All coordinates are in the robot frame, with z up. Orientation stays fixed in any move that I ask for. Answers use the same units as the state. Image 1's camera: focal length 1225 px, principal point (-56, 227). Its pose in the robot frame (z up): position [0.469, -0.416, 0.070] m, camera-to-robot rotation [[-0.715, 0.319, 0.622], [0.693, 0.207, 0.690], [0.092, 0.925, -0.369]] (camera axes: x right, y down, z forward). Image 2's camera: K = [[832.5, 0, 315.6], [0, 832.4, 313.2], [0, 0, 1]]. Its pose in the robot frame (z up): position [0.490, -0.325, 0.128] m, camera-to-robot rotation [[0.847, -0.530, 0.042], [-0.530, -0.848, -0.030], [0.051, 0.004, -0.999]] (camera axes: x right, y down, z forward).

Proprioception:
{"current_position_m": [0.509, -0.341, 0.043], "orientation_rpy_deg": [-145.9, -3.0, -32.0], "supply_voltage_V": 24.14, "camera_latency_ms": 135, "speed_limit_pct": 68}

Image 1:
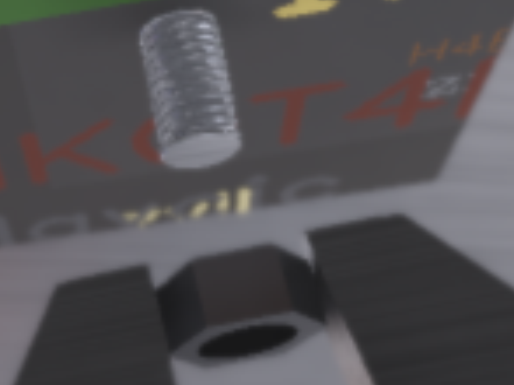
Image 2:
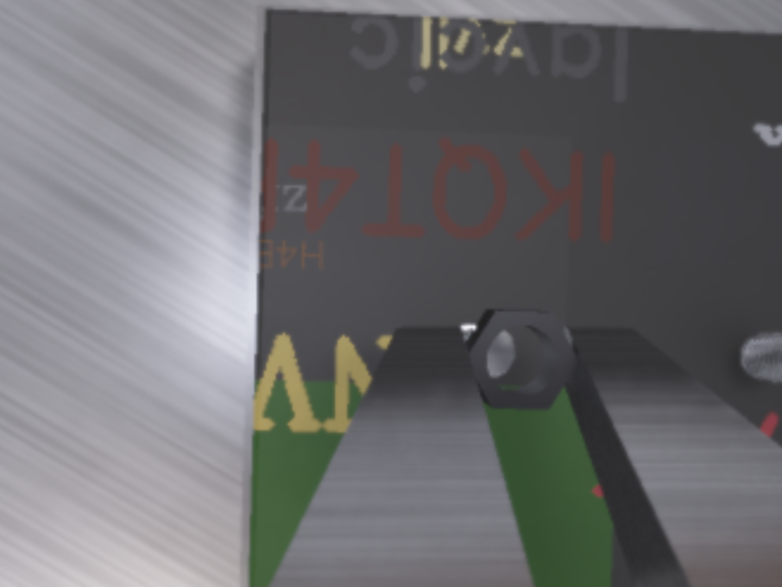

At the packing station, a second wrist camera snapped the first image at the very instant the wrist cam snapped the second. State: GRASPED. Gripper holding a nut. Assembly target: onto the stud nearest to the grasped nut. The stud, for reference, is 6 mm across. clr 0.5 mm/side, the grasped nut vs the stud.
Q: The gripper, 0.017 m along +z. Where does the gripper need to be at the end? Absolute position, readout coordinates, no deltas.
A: [0.509, -0.341, 0.060]

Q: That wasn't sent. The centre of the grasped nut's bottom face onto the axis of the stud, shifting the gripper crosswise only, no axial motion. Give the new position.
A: [0.509, -0.341, 0.043]
